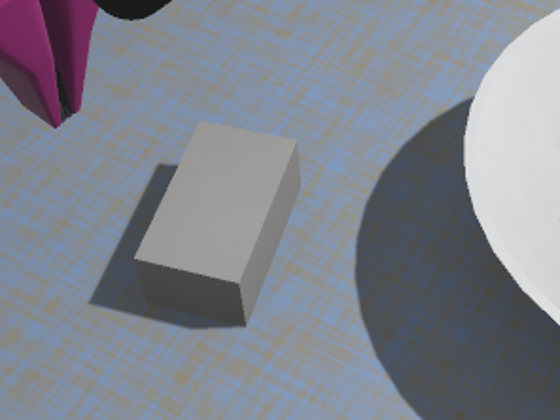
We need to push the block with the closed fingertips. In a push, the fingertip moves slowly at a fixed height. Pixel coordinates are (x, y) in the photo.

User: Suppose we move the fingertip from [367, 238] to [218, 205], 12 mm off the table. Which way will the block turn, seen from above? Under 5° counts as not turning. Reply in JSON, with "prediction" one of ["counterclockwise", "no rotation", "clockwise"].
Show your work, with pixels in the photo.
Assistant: In the photo, it goes mostly left.
The center of mass is at [222, 220].
The push's line passes above the center of mass.
Pushing left, above the center of mass, turns it counterclockwise.
Answer: {"prediction": "counterclockwise"}
